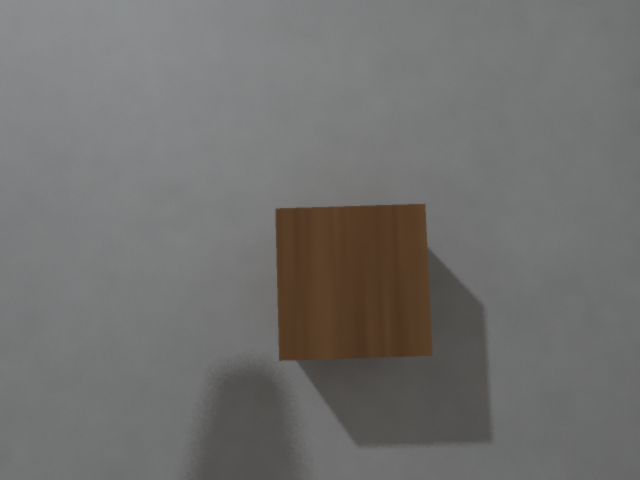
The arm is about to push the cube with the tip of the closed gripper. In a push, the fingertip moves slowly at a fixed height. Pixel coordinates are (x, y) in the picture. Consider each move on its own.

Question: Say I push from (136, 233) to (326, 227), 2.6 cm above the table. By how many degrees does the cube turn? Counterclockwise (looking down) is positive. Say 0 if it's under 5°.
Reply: -28

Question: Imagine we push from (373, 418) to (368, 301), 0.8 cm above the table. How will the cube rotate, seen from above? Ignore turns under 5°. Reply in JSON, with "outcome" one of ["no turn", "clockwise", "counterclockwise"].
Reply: {"outcome": "counterclockwise"}

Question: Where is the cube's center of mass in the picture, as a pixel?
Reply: (349, 282)

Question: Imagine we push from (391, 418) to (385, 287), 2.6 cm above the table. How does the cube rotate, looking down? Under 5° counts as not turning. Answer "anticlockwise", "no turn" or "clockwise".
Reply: anticlockwise
